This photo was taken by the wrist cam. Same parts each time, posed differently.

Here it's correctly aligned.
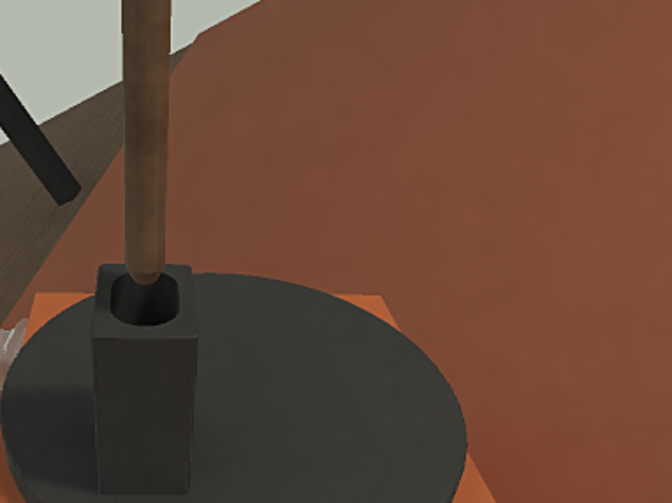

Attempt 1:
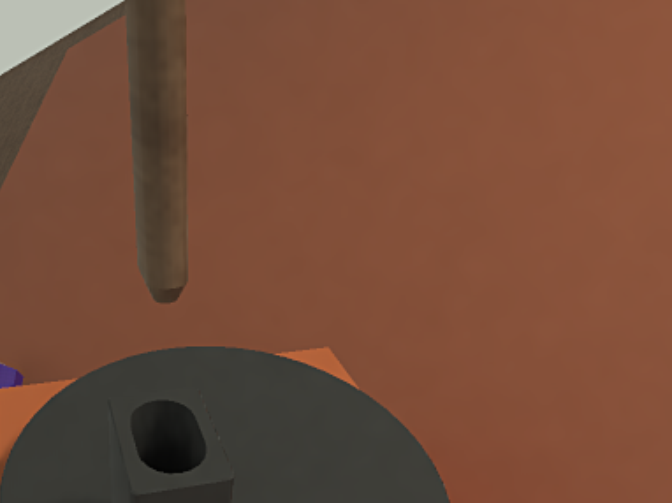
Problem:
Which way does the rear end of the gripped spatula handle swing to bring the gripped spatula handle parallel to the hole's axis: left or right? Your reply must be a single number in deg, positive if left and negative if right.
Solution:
-3
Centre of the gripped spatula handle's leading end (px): (162, 293)

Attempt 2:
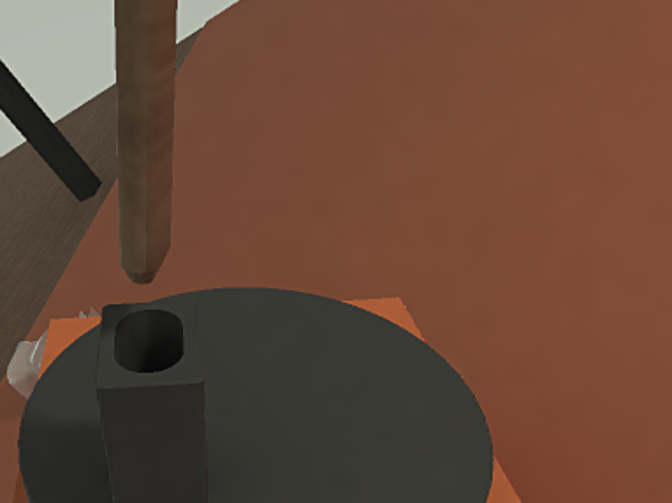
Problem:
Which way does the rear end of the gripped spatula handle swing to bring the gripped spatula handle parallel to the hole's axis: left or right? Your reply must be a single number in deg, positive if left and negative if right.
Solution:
5
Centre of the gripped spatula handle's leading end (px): (145, 273)

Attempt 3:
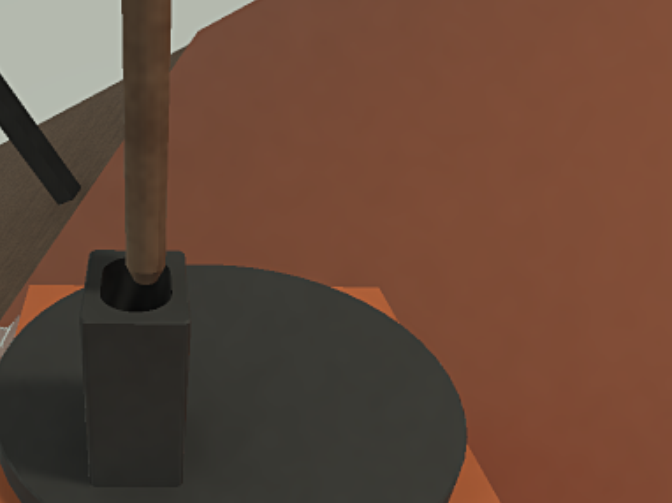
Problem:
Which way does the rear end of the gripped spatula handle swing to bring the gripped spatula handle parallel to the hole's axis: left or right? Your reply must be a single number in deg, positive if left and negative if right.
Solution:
0
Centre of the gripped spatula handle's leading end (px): (145, 273)

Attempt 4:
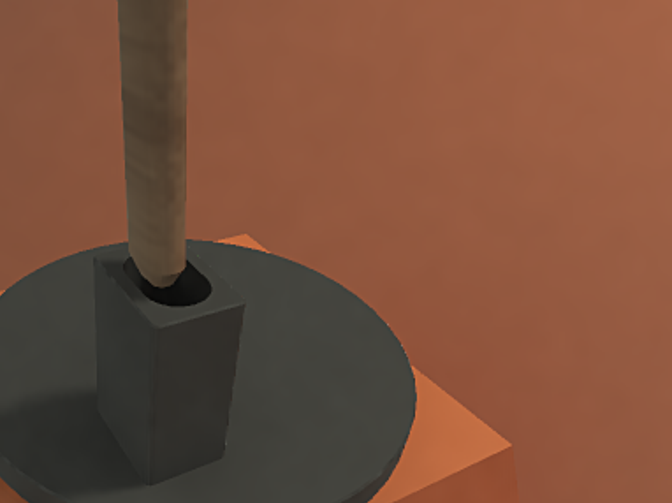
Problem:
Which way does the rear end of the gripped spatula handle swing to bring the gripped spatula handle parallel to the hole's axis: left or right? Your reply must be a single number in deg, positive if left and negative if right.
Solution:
-3
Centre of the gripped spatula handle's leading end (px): (156, 276)

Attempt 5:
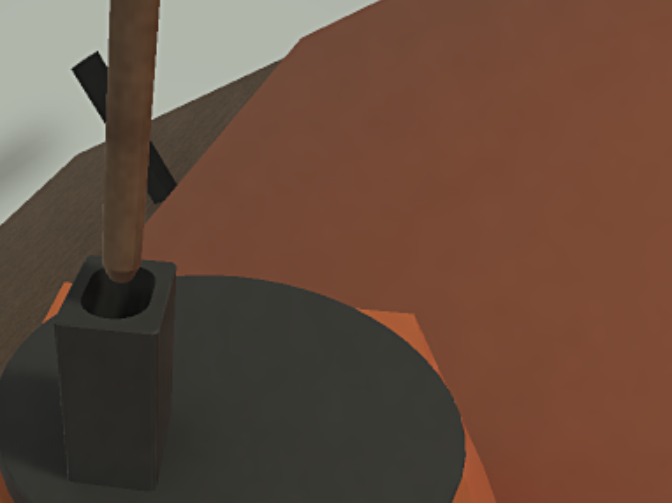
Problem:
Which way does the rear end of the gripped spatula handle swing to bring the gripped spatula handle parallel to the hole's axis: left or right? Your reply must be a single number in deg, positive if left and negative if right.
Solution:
4
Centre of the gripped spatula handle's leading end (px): (121, 271)

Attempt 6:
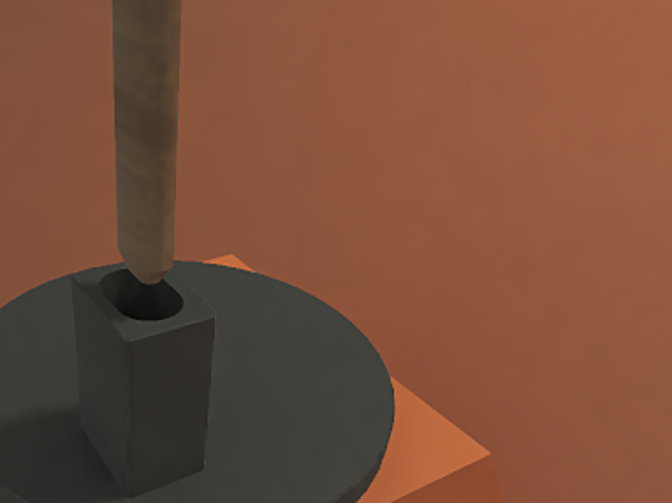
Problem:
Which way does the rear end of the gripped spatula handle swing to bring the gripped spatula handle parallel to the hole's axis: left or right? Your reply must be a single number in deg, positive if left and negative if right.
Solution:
0
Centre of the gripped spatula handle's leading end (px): (144, 273)
